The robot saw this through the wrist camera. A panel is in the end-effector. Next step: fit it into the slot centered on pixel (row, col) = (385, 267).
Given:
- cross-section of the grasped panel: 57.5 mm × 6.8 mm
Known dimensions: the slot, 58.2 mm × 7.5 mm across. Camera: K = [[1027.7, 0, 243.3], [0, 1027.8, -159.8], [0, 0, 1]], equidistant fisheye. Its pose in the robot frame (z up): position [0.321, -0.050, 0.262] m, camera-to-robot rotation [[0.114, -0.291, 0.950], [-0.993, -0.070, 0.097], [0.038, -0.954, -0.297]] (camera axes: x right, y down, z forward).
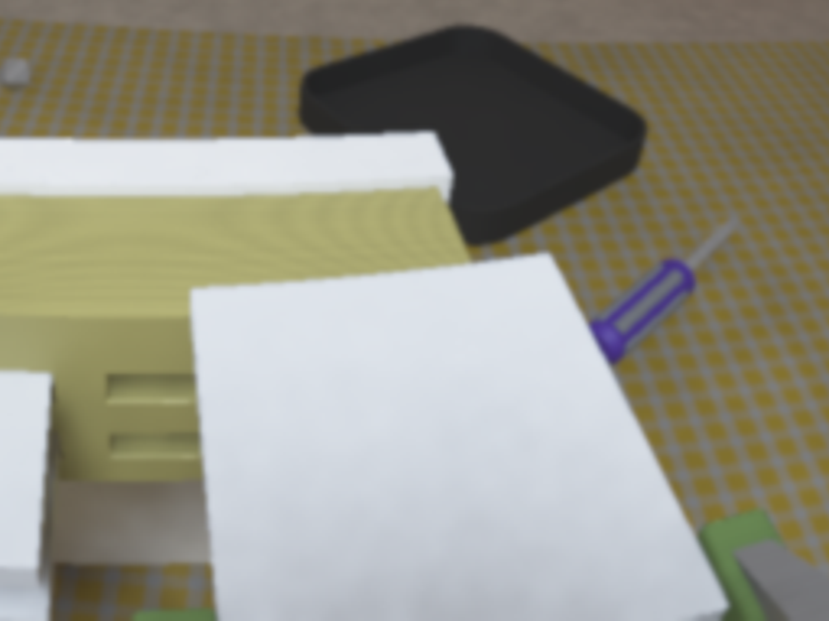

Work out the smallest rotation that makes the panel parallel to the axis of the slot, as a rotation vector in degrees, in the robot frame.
[0, 0, 0]
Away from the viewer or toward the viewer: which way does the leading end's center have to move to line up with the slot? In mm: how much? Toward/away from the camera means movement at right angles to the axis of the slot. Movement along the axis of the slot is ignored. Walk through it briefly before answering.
Leading end at (374, 290), slot at (267, 385)
Gap along the axis ≈ 10.6 mm
Pushed straight in, it lands at (362, 248)
Its miss has a component of 114.3 px toward the viewer
Scale that way ≈ 3.91 px/mm
Offset = 114.3 / 3.91 = 29.2 mm
Answer: Away, 29.2 mm
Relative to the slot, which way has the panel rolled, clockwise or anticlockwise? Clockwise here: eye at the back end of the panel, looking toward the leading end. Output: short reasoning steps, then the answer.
Across its leading end, its midline runs from (191, 304) to (545, 269)
Matched to the slot, that would run from (191, 298) to (544, 274)
So it's rolled about 3° anticlockwise
Answer: Anticlockwise
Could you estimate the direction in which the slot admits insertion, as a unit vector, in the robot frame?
[0.98, 0.20, 0.00]
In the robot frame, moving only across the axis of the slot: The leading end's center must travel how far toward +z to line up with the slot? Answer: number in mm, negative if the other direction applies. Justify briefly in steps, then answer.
Move to the right ≈ -21.0 mm, along [0.20, -0.96, 0.22]
Move away from the viewer ≈ 29.2 mm, along [0.04, -0.21, -0.98]
z: -21.0 × 0.22 + 29.2 × -0.98 = -33.2 mm
Answer: -33.2
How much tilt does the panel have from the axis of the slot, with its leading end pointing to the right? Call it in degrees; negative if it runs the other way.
0
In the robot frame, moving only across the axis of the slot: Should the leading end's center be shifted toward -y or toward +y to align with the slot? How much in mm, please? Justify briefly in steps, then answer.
Move to the right ≈ -21.0 mm, along [0.20, -0.96, 0.22]
Move away from the viewer ≈ 29.2 mm, along [0.04, -0.21, -0.98]
y: -21.0 × -0.96 + 29.2 × -0.21 = 14.0 mm
Answer: +y, 14.0 mm
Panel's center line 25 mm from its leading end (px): (408, 404)
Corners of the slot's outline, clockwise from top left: (106, 375), (425, 361), (419, 387), (108, 402)
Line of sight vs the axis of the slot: 48°
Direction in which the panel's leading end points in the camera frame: [-0.09, -0.30, 0.95]
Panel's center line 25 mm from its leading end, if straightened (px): (408, 404)
